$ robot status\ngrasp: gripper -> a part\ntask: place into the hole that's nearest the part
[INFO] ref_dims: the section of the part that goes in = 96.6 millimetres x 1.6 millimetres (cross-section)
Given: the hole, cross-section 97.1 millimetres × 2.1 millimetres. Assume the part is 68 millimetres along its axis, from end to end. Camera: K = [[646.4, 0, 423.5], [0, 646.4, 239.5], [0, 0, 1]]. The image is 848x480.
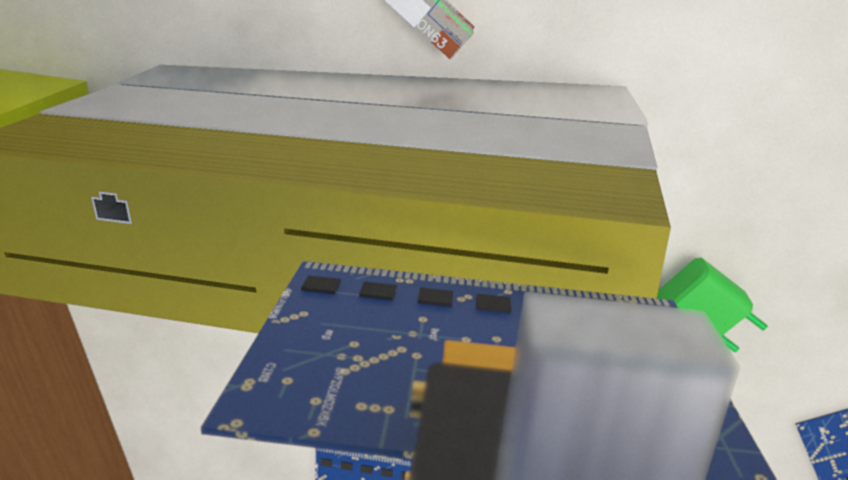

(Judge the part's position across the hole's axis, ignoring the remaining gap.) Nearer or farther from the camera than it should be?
nearer
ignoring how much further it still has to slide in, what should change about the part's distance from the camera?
make it farther
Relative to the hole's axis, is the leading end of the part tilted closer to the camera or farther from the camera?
Farther
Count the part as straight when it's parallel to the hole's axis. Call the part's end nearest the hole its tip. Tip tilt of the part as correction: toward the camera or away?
As correction, the tip should be tilted 6° toward the camera.
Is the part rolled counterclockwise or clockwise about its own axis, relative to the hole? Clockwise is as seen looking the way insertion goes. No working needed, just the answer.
Clockwise
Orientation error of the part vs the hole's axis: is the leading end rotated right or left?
Left
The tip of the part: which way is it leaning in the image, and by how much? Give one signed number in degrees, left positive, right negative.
7°
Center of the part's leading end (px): [485, 282]
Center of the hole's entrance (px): [438, 250]
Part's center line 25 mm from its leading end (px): [486, 332]
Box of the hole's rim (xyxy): [289, 228, 601, 273]
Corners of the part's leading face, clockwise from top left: [312, 261], [664, 299], [662, 304], [312, 267]
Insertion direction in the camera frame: [0.22, -0.44, 0.87]
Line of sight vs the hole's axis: 30 degrees
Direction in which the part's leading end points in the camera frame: [0.08, -0.39, 0.92]
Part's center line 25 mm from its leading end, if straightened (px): [470, 337]
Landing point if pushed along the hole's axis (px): [495, 248]
